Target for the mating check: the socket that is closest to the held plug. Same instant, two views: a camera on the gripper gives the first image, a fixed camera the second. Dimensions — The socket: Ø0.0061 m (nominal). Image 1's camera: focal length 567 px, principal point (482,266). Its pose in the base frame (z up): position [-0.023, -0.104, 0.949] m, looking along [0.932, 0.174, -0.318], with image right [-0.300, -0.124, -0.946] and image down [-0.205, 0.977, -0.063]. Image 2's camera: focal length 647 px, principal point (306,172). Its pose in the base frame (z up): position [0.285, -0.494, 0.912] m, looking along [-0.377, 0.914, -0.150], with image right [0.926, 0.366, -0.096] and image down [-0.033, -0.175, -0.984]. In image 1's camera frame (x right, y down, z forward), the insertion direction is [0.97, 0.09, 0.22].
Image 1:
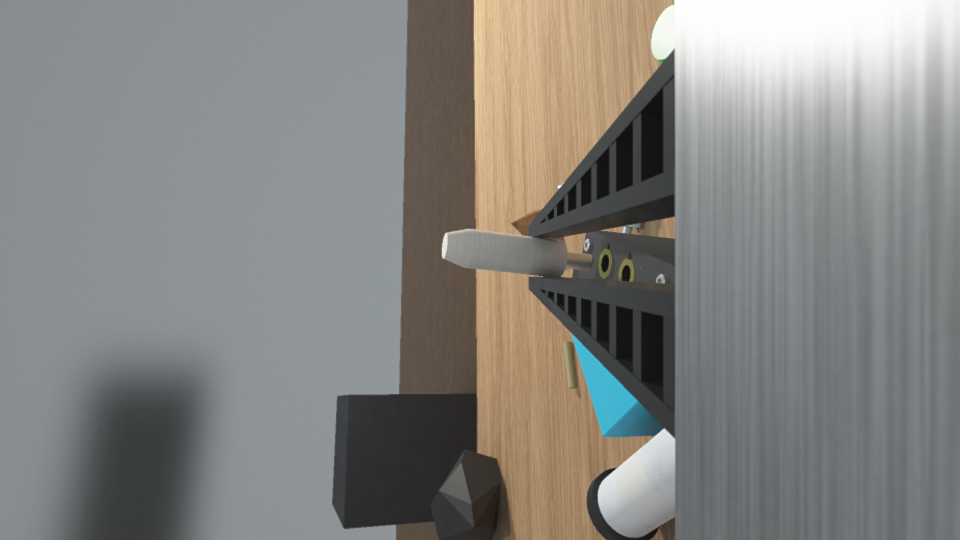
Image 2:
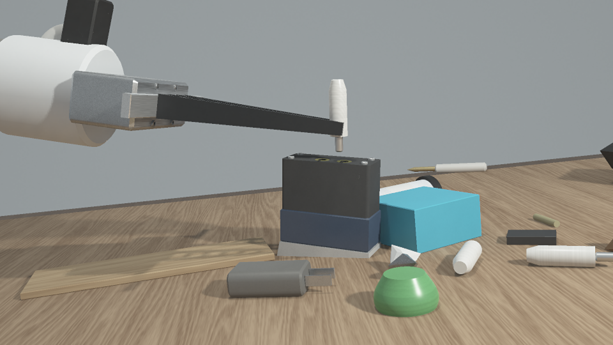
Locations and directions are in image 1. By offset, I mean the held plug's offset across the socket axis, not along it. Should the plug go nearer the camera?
No
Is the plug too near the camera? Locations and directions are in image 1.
Yes
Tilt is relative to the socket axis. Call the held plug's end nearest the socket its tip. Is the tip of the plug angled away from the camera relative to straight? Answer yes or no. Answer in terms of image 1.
yes
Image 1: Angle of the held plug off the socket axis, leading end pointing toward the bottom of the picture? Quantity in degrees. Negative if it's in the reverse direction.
1
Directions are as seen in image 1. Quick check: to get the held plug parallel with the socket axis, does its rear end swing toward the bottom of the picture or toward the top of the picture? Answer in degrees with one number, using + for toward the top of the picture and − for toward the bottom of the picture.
-1
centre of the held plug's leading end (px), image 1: (591,262)
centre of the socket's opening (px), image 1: (605,263)
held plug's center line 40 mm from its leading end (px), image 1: (473,249)
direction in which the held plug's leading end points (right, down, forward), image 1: [0.96, 0.11, 0.25]
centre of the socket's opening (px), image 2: (344,161)
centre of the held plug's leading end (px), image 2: (339,151)
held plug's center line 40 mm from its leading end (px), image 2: (337,93)
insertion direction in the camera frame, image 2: [0.00, 0.98, 0.19]
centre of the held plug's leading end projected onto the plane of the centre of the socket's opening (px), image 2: (339,161)
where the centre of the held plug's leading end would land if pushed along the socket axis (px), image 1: (609,264)
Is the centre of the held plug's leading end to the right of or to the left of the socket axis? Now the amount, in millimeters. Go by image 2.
left, 3.5 mm
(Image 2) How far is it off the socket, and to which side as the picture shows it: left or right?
3.5 mm to the left
